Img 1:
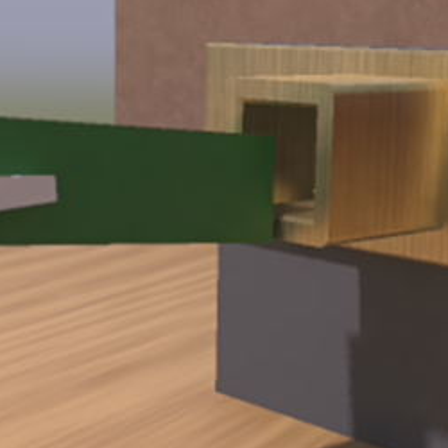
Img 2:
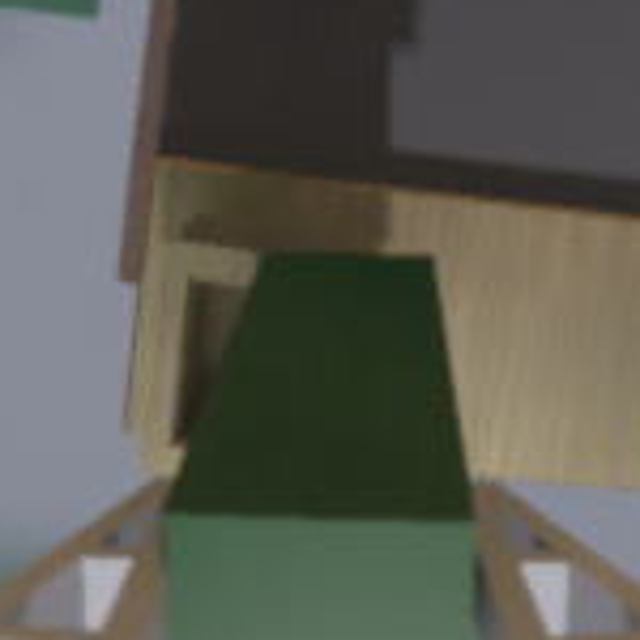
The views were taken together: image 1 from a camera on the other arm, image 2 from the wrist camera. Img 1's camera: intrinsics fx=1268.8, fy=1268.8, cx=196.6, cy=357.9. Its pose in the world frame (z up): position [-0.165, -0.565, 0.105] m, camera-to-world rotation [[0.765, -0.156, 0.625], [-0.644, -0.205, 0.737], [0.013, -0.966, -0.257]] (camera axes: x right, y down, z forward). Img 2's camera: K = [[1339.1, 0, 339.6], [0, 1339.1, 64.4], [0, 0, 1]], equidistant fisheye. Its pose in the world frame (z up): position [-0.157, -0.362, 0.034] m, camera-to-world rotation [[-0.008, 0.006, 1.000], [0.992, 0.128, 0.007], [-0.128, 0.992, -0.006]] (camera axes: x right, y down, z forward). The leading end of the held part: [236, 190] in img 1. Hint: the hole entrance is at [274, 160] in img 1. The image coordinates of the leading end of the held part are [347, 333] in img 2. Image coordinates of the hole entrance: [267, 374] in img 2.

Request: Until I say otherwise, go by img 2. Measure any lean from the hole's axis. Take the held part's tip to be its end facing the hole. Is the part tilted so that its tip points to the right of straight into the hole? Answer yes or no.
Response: yes
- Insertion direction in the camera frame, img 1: [0.76, -0.16, 0.63]
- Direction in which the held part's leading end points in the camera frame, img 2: [0.03, -0.09, 1.00]
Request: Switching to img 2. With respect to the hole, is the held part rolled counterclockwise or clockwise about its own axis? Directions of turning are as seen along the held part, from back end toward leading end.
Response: Counterclockwise
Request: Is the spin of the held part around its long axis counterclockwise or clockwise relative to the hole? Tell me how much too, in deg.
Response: Counterclockwise, 7°
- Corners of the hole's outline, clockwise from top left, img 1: [239, 102], [314, 108], [310, 220], [237, 207]
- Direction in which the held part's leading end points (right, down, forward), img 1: [0.74, -0.07, 0.67]
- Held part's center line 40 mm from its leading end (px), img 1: [93, 186]
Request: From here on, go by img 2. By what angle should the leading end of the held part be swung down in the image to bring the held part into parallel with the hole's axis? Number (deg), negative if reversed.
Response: 5
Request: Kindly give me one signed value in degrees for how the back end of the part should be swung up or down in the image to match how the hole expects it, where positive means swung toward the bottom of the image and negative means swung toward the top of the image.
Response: -5°
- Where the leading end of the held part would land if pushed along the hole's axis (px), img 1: [241, 189]
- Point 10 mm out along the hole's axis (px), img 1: [239, 162]
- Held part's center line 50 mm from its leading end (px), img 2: [334, 471]
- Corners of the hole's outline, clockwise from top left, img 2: [194, 281], [361, 303], [340, 463], [175, 441]
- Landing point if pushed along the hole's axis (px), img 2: [347, 331]
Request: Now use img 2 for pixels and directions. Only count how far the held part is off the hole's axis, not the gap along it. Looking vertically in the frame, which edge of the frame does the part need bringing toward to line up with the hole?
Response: The bottom edge
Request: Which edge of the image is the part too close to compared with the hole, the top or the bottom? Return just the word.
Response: top
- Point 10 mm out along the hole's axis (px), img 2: [264, 390]
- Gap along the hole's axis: 2 mm
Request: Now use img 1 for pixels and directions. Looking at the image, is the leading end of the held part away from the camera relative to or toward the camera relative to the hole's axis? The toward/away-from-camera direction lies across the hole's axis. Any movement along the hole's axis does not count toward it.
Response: Away
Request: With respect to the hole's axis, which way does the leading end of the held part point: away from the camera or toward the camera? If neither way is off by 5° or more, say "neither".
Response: neither
